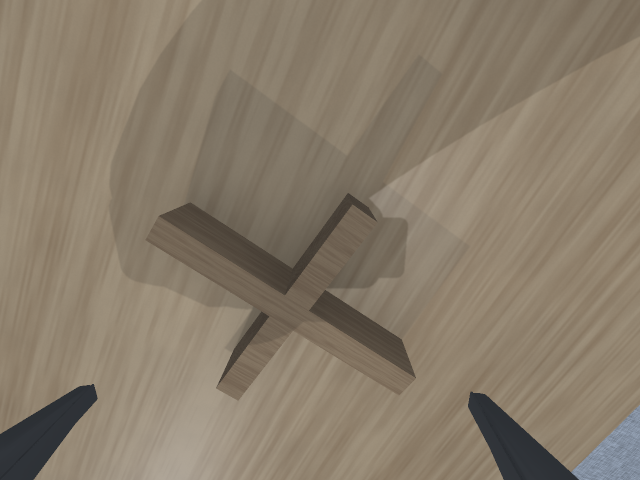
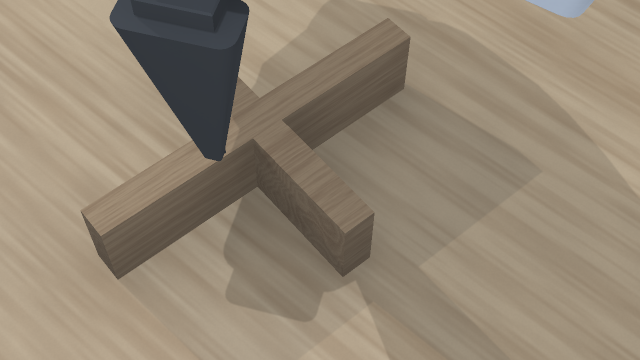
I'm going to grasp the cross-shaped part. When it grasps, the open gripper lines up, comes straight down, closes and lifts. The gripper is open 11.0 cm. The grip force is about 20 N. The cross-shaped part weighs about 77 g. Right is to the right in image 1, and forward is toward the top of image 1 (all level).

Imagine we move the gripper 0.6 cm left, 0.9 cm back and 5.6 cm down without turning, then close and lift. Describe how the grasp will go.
The fingers miss it, and close on air.

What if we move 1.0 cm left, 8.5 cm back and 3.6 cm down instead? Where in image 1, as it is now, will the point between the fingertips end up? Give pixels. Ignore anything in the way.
[276, 477]

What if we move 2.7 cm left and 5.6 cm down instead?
[240, 302]

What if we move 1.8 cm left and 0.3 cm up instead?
[215, 400]

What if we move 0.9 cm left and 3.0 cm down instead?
[268, 334]

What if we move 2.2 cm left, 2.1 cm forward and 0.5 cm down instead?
[203, 322]

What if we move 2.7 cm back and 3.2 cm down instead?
[293, 387]

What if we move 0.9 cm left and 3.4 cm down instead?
[269, 327]

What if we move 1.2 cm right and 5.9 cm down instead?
[324, 299]
